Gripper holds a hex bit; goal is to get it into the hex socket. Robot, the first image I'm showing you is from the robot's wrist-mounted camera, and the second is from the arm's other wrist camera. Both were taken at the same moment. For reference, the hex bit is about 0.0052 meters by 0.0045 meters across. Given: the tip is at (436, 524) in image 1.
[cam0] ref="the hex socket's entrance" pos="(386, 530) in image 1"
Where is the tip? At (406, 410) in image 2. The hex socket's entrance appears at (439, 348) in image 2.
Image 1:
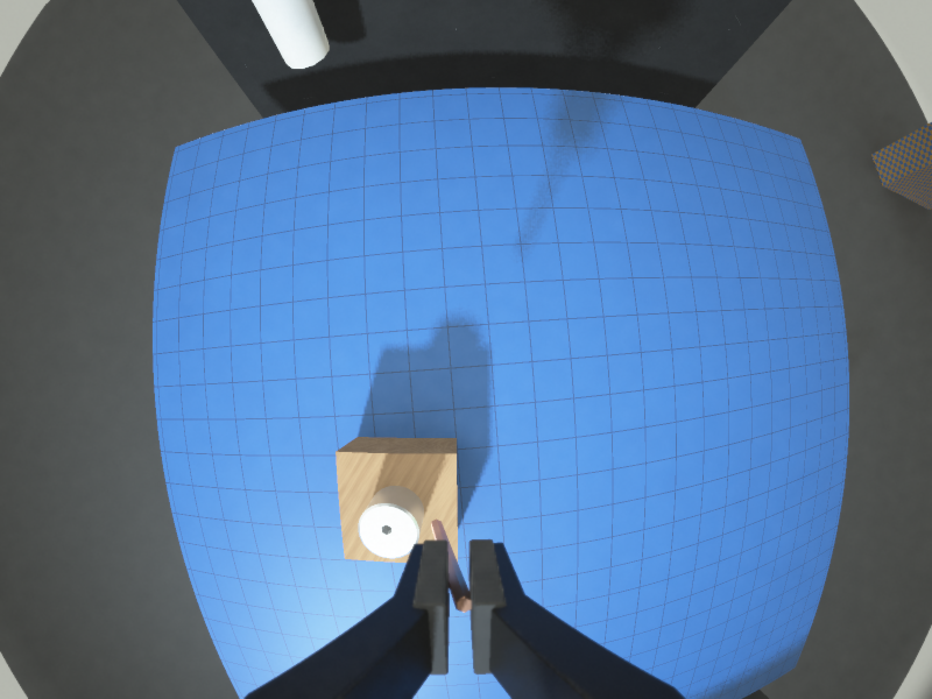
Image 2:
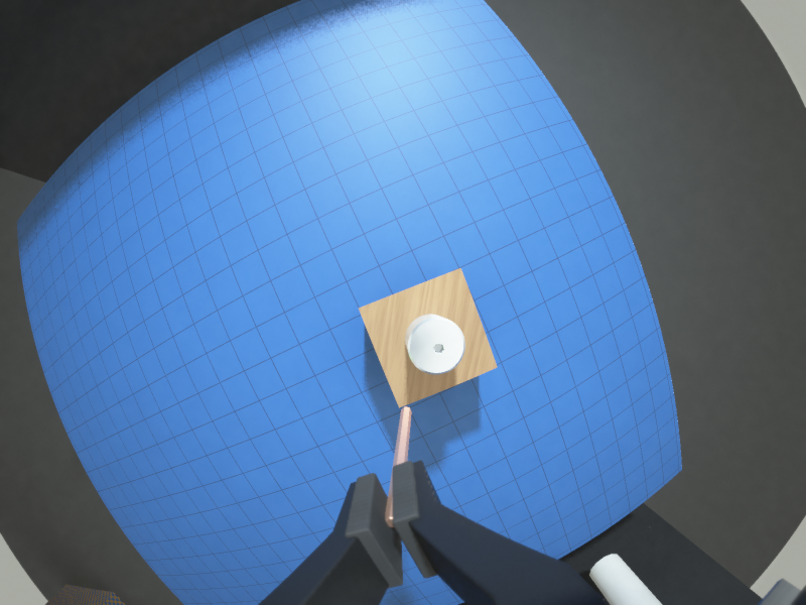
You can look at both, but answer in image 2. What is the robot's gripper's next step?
Swing the hex bit's back end 6 degrees right and 8 degrees toward the top of the picture, pivoting on its tip. Move the hex bit 20 mm right and 26 mm toward the top of the picture. Then slide it straight in.
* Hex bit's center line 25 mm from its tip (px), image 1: (442, 543)
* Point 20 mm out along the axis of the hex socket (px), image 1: (379, 546)
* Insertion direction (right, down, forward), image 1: [-0.02, 0.05, 1.00]
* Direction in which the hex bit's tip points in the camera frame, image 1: [-0.17, 0.15, 0.97]
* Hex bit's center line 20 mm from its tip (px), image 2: (403, 431)
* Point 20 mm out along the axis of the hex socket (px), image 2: (444, 354)
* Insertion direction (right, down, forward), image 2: [-0.04, -0.02, 1.00]
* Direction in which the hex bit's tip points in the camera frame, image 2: [0.06, -0.16, 0.98]
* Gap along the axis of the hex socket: 30 mm
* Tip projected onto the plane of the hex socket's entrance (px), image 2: (403, 393)
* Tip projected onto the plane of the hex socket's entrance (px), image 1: (439, 501)

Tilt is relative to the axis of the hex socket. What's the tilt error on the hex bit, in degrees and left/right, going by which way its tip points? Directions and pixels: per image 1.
6° left
